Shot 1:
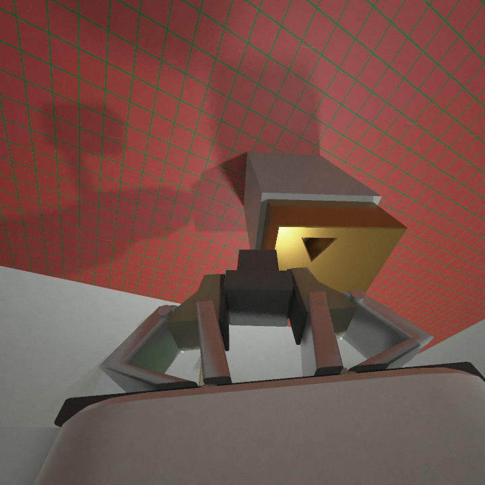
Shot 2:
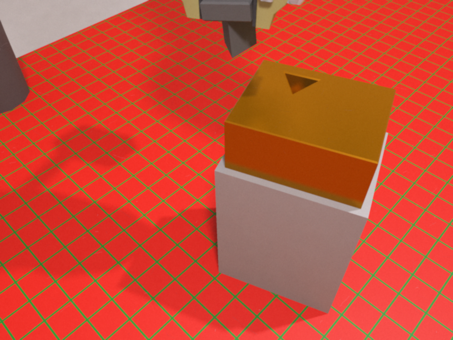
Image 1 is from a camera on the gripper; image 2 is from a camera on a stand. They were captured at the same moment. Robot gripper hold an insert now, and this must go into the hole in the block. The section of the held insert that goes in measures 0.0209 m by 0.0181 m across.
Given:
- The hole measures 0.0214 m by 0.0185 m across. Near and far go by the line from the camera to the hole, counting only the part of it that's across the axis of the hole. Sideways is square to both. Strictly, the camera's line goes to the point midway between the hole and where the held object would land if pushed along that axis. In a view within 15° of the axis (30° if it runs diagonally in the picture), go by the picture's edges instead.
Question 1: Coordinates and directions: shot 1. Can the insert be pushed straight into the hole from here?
No. Tilt the insert's rear end 6 degrees right and 3 degrees farther from the camera, pivoting on its tip. Turn it 6 degrees clockwise, as seen from its rear end. Shift the insert 36 mm right and 20 mm farther from the camera. Then push it straight in.
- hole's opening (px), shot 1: [316, 246]
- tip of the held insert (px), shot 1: [257, 257]
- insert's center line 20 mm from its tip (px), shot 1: [257, 283]
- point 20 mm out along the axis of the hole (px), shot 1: [329, 267]
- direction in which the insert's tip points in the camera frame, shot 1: [0.06, -0.59, 0.80]
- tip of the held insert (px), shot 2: [237, 47]
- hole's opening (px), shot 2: [298, 81]
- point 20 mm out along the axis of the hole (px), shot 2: [303, 52]
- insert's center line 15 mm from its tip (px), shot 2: [235, 24]
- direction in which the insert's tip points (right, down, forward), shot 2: [0.12, 0.69, 0.71]
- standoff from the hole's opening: 13 mm
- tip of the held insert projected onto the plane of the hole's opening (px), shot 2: [237, 65]
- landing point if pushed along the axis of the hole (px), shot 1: [255, 244]
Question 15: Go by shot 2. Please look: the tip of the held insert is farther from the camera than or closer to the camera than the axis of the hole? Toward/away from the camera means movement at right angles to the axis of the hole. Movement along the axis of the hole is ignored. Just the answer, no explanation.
farther
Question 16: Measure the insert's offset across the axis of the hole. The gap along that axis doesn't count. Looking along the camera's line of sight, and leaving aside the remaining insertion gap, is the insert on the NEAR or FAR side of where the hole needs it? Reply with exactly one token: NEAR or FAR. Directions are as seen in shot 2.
FAR
